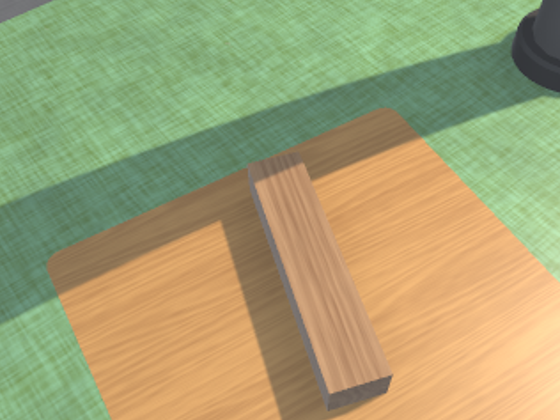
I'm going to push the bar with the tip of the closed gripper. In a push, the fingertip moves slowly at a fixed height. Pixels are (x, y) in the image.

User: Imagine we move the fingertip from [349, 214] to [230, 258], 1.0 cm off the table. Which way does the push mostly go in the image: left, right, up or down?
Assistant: left

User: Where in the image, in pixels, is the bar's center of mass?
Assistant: [311, 269]

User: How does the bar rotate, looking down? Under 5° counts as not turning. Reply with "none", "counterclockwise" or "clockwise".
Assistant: counterclockwise
